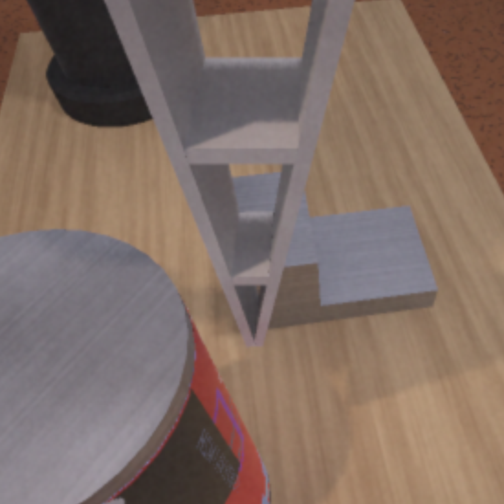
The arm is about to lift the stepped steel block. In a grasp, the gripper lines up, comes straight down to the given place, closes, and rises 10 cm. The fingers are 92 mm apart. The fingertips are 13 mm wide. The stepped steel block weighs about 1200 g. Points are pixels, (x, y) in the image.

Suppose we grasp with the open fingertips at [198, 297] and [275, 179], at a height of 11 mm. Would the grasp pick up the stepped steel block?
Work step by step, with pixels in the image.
Way in: clear.
The fingers overlap it by 34 mm from their tips.
They meet a corner or a slope.
That's too steep for friction to hold.
Answer: No.
